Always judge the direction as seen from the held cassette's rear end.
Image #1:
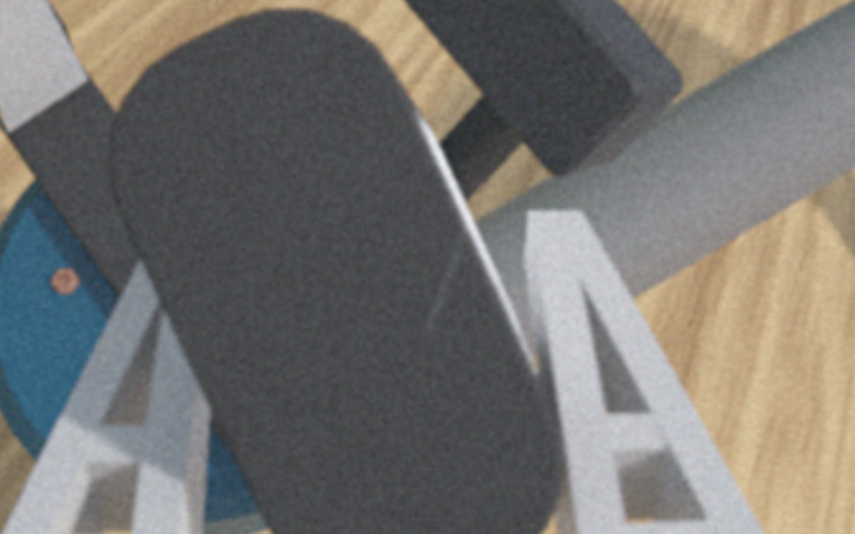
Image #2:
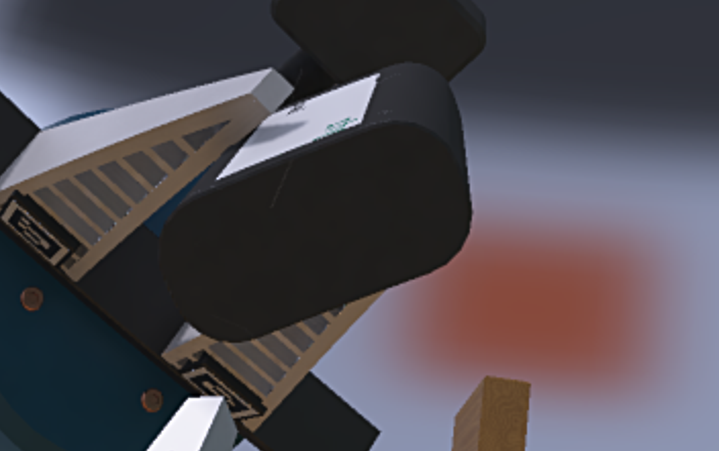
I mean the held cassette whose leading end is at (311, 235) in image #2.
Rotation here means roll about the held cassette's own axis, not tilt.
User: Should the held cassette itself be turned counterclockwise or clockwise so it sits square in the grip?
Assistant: clockwise
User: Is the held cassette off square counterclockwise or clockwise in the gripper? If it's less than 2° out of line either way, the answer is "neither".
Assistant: counterclockwise
